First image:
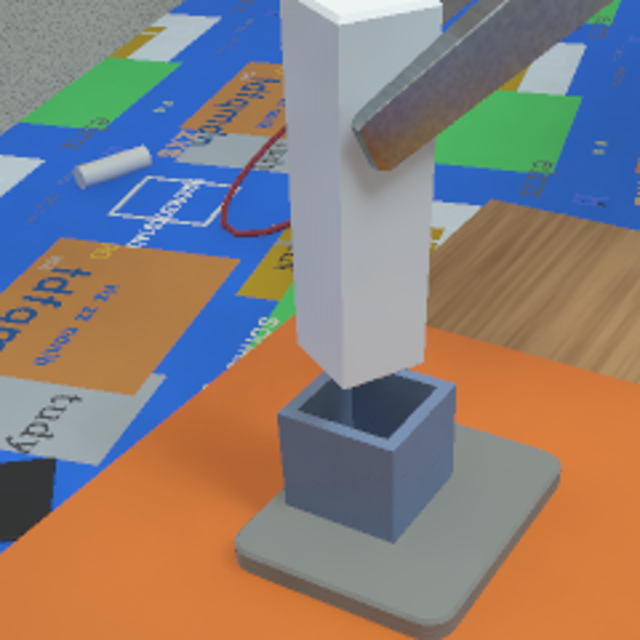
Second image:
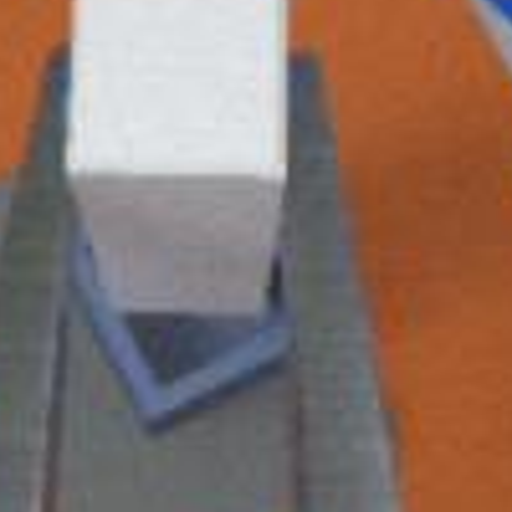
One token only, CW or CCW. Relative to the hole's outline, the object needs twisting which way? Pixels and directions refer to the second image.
CCW

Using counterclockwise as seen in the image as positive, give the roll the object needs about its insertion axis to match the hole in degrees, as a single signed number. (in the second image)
29

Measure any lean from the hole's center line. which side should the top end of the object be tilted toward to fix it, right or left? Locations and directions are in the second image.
right

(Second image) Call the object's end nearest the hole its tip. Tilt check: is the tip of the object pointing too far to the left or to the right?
right

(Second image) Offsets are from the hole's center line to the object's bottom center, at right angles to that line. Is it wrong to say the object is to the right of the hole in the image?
Yes

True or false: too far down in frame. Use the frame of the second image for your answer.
False
